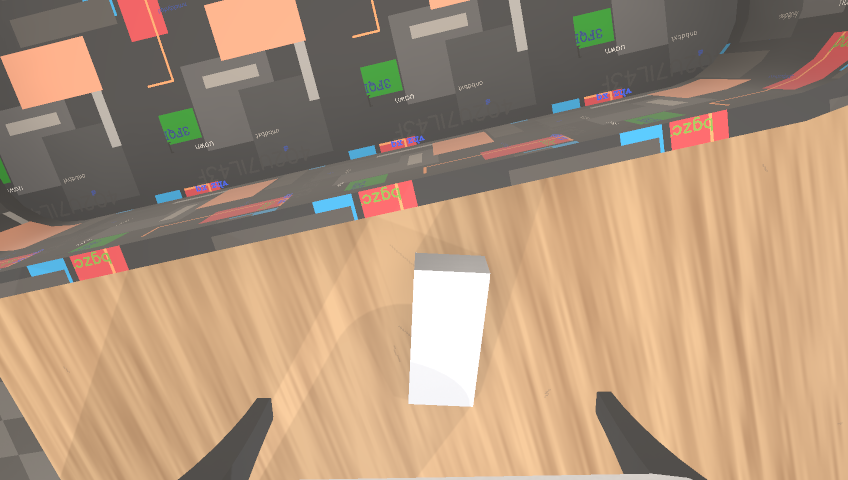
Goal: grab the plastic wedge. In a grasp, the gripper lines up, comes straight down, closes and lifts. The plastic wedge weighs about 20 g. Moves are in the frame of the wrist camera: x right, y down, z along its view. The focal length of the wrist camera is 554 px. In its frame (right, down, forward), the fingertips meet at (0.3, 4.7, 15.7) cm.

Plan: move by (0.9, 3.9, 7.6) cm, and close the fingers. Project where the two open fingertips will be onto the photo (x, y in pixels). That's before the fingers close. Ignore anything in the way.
(341, 444) and (559, 440)

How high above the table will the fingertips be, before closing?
1.0 cm

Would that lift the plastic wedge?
No.

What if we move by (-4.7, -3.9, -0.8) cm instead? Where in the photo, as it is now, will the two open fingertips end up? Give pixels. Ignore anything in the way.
(90, 270) and (430, 263)

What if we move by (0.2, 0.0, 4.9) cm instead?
(313, 367) and (559, 362)
